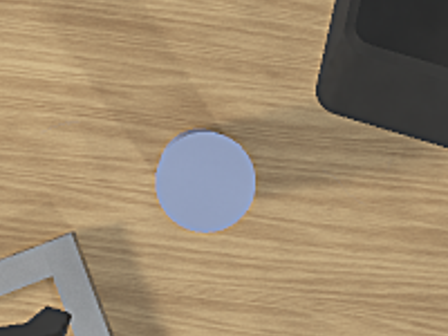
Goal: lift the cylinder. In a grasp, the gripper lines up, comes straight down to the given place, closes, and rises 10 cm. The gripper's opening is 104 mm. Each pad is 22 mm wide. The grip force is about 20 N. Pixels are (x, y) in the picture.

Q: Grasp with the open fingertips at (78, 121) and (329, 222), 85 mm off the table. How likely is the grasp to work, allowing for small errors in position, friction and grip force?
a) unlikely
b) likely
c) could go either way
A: b
